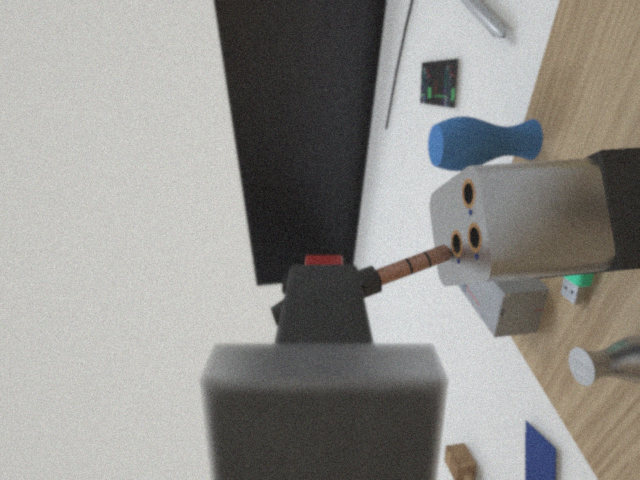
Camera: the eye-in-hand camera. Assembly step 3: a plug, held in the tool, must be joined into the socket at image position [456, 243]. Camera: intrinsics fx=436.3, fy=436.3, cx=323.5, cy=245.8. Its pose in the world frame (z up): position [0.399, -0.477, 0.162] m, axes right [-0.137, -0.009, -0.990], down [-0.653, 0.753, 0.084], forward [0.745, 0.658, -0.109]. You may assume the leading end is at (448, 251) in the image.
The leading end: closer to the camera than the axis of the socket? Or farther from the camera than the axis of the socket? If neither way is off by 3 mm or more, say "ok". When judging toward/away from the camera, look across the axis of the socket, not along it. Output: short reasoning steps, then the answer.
Leading end at (448, 251), socket at (456, 243)
Gap along the axis ≈ 0.7 mm
Pushed straight in, it lands at (450, 251)
Its miss has a component of 7.1 px farther from the camera
Scale that way ≈ 1.08 px/mm
Offset = 7.1 / 1.08 = 6.6 mm
Answer: Farther

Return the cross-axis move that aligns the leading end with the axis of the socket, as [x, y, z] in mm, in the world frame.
[-2.9, -6.4, 0.0]

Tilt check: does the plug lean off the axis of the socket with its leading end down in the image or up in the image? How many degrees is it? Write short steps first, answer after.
Leading end at (448, 251)
50 mm back along its center line: (325, 297)
If it were straight, that would be at (317, 263)
The difference has a component of 34.8 px down in the image
At about 2.76 px/mm, that's 34.8 / 2.76 = 12.6 mm
Its back end leans asin(12.6 / 50) = 15° that way, so its leading end points up in the image
Answer: 15 deg up

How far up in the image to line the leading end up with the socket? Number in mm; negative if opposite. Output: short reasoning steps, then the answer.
Leading end at (448, 251), socket at (456, 243)
Gap along the axis ≈ 0.7 mm
Pushed straight in, it lands at (450, 251)
Its miss has a component of 7.1 px down in the image
Scale that way ≈ 2.7 px/mm
Offset = 7.1 / 2.7 = 2.6 mm
Answer: 2.6

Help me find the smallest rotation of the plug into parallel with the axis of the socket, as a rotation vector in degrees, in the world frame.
[9, 12, 0]

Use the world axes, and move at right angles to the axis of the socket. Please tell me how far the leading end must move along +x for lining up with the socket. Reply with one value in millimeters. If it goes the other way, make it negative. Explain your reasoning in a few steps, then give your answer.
Move down in the image ≈ -2.6 mm, along [-0.68, 0.73, 0.00]
Move farther from the camera ≈ -6.5 mm, along [0.73, 0.68, 0.00]
x: -2.6 × -0.68 + -6.5 × 0.73 = -3.0 mm
Answer: -3.0

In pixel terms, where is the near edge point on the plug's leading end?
(451, 251)

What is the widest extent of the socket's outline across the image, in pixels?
20

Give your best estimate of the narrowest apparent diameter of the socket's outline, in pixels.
8

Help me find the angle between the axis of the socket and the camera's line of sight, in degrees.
67

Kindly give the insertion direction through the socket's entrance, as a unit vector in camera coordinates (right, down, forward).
[0.99, -0.08, 0.11]

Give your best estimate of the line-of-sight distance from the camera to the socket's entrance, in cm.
16.6 cm

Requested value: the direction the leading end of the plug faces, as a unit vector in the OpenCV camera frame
[0.93, -0.33, 0.15]
